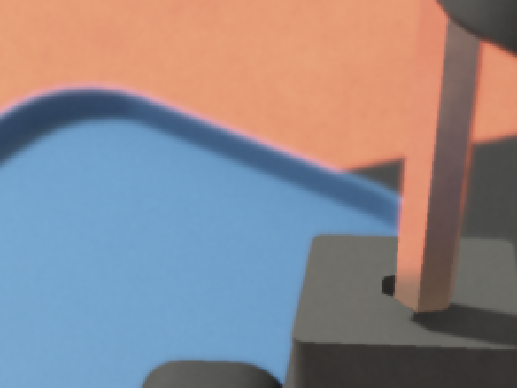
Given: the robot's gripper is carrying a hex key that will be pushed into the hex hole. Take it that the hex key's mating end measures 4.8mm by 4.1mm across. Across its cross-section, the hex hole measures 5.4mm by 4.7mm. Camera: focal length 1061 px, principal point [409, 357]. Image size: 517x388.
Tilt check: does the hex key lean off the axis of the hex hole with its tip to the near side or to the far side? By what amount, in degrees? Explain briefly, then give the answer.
Tip at [423, 298]
20 mm back along its center line: [451, 42]
If it were straight, that would be at [434, 35]
The difference has a component of 5.8 px to the near side
At about 4.25 px/mm, that's 5.8 / 4.25 = 1.4 mm
Its back end leans asin(1.4 / 20) = 4° that way, so its tip points to the far side
Final answer: 4° to the far side
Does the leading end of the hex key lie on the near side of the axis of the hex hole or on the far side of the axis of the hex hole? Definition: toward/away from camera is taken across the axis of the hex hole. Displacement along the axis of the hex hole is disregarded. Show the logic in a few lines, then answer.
Tip at [423, 298], hex hole at [411, 286]
Gap along the axis ≈ 1.3 mm
Pushed straight in, it lands at [423, 313]
Its miss has a component of 27.2 px to the near side
Scale that way ≈ 6.19 px/mm
Offset = 27.2 / 6.19 = 4.4 mm
Final answer: near side
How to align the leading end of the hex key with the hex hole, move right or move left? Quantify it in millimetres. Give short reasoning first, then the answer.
Tip at [423, 298], hex hole at [411, 286]
Gap along the axis ≈ 1.3 mm
Pushed straight in, it lands at [423, 313]
Its miss has a component of 12.9 px right
Scale that way ≈ 12.68 px/mm
Offset = 12.9 / 12.68 = 1.0 mm
Final answer: 1.0 mm left
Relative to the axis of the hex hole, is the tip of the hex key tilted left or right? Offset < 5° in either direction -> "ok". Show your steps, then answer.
Tip at [423, 298]
20 mm back along its center line: [451, 42]
If it were straight, that would be at [434, 35]
The difference has a component of 16.3 px right
At about 15.19 px/mm, that's 16.3 / 15.19 = 1.1 mm
Its back end leans asin(1.1 / 20) = 3° that way, so its tip points left
Final answer: ok
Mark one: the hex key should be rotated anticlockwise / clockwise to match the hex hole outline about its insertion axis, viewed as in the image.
anticlockwise
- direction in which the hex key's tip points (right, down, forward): [-0.08, 0.80, 0.59]
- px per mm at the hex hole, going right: 12.4
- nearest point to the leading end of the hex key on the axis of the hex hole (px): [411, 271]
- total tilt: 5°
